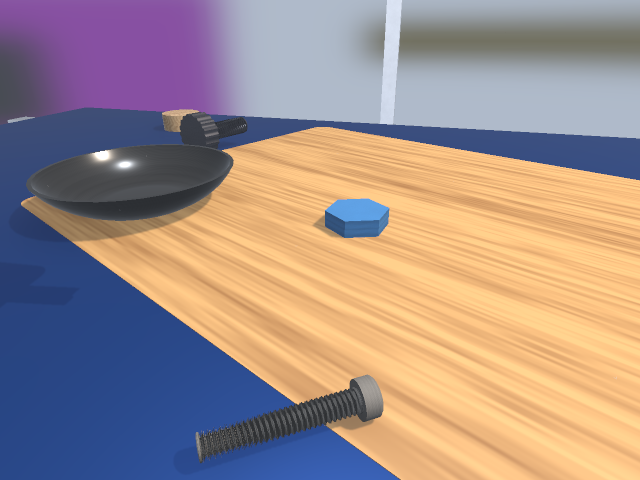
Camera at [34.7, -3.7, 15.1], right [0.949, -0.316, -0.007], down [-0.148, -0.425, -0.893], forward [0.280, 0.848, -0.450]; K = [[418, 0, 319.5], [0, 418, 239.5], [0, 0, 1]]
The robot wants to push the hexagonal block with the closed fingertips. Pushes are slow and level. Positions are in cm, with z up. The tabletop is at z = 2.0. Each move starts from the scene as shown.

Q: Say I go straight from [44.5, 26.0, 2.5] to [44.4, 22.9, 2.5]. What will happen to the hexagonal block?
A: It slides, and turns counterclockwise by about 25° (seen from above).

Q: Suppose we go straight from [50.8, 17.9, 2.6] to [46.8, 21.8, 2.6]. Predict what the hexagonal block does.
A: It slides along with almost no turn.

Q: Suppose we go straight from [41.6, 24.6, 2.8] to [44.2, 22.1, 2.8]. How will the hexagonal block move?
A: It slides, and turns counterclockwise by about 15° (seen from above).

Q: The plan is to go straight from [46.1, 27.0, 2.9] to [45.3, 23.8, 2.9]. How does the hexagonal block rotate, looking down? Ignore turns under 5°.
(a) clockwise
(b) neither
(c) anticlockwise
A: c
